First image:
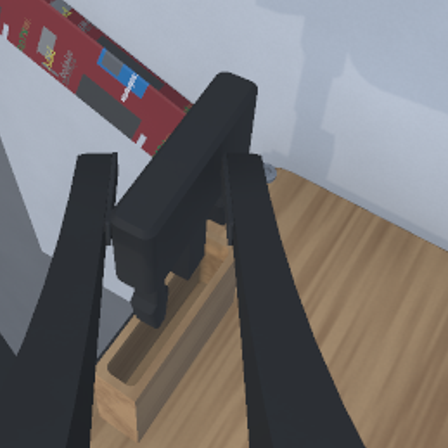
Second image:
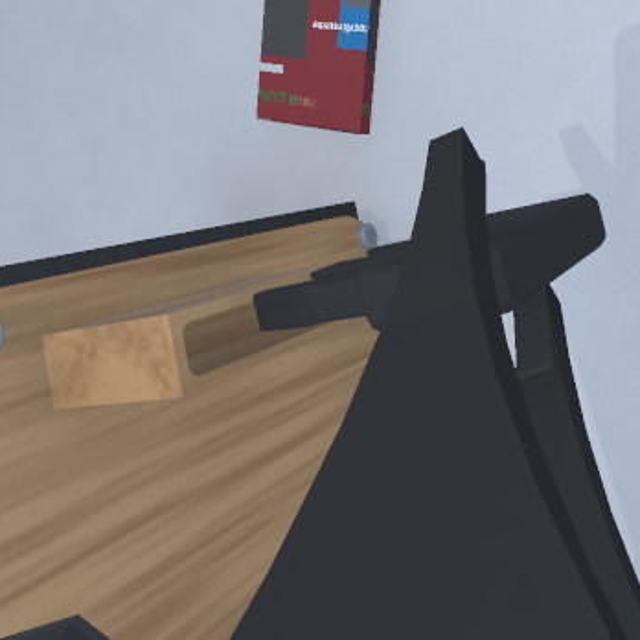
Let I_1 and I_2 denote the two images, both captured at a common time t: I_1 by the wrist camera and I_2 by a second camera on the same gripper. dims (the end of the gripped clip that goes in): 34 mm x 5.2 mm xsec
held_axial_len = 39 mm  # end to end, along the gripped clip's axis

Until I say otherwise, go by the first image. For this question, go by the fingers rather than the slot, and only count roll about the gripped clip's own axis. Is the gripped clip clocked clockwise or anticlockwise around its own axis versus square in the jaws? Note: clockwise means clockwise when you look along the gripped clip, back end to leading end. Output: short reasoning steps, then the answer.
Across its leading end, its midline runs from [174, 257] to [196, 269]
Square in the fingers, that would run from [172, 263] to [198, 263]
So it's rolled about 31° clockwise
So: Clockwise
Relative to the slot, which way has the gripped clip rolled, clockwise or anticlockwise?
Anticlockwise
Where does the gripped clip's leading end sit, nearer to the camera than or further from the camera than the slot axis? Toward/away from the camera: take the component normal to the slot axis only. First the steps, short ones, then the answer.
The first image: leading end at [185, 263], slot at [171, 306]
The second image: leading end at [326, 284], slot at [283, 316]
Let g be the gap along the axis, d the offset away from the first image's camera, and s the offset to the right in the first image
s ≈ 2.5 mm
In the first image it looks 8.6 mm out along the axis: 0.44 g + 0.9 d - 0.02 s = 8.6
In the second image it looks 6.7 mm out along the axis: 0.74 g + 0.52 d + 0.43 s = 6.7
Solving: g = 1.3 mm, d = 9.0 mm
So: Further
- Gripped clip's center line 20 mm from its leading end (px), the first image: [187, 209]
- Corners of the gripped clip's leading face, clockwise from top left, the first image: [209, 205], [231, 215], [157, 330], [134, 317]
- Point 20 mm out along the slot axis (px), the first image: [172, 255]
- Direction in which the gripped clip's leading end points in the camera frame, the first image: [0.00, 0.65, 0.76]
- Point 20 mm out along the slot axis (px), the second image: [399, 299]
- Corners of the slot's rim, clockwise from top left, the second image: [180, 324], [352, 269], [360, 310], [191, 379]
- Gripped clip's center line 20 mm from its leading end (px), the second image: [436, 264]
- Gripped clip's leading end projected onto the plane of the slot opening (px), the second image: [319, 285]
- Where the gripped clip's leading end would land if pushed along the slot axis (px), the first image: [185, 266]
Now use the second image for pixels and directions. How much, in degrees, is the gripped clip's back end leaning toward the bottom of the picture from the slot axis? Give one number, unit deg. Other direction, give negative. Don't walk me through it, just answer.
0
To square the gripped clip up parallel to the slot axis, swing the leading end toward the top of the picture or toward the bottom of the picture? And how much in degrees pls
0°
